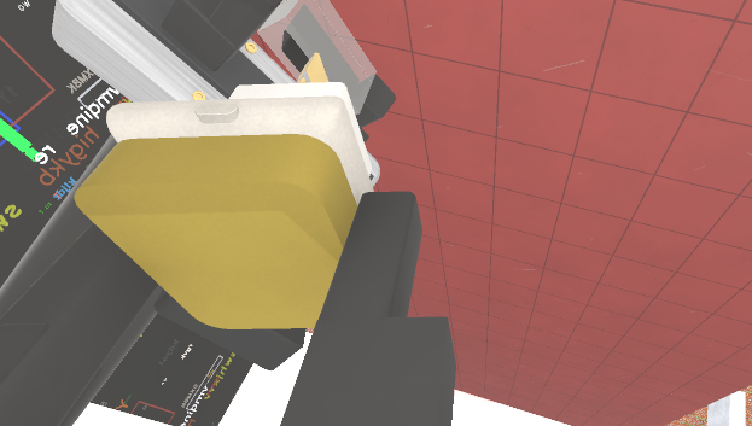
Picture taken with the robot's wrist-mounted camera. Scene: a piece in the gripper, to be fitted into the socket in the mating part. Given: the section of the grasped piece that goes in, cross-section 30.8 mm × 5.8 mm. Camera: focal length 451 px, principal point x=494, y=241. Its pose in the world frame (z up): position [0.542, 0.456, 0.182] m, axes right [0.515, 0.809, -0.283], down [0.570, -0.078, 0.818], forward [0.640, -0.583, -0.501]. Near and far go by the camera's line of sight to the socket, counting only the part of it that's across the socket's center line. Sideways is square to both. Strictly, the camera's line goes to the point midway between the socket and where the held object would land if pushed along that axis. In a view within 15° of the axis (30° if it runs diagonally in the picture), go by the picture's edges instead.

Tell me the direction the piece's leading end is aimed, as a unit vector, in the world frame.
[-0.02, -0.31, -0.95]
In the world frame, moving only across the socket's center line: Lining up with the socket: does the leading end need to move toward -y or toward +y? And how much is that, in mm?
-y, 5.2 mm
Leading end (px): x=325, y=95
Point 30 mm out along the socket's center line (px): x=281, y=128
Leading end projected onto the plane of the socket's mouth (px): x=333, y=79
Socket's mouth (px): x=311, y=75
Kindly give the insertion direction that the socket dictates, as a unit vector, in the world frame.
[0.00, -0.28, -0.96]
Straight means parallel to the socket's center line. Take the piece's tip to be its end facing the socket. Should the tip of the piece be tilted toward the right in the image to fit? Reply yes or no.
yes
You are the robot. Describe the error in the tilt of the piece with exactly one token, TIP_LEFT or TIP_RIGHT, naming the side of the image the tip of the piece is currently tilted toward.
TIP_LEFT
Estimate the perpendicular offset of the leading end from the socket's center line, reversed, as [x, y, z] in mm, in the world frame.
[-4.8, -5.2, 1.6]
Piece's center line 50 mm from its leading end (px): x=277, y=204
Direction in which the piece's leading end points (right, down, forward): [0.00, -0.76, 0.65]
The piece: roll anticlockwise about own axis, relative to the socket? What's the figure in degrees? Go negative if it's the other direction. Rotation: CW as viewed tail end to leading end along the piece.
-22
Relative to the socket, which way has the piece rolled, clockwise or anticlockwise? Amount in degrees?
Clockwise, 22°
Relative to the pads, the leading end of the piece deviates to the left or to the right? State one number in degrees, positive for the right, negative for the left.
0
